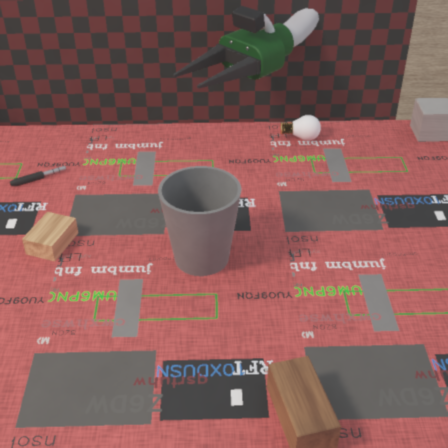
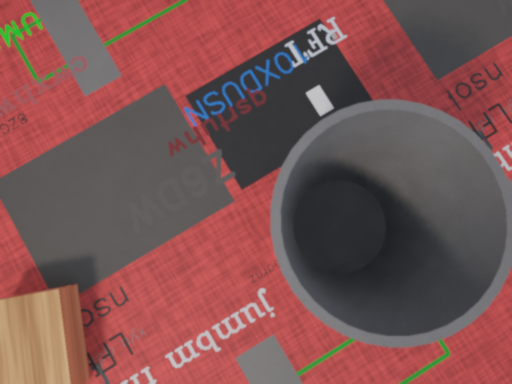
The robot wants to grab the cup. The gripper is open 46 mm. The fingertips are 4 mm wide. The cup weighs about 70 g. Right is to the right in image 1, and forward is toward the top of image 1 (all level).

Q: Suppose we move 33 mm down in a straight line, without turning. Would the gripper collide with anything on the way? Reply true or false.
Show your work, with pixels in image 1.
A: Path of the gripper's tip: (185, 81) to (186, 102)
Height above the table: 50 mm to 17 mm
After 25 mm, the body of the gripper hits the table at (228, 83).
Answer: true
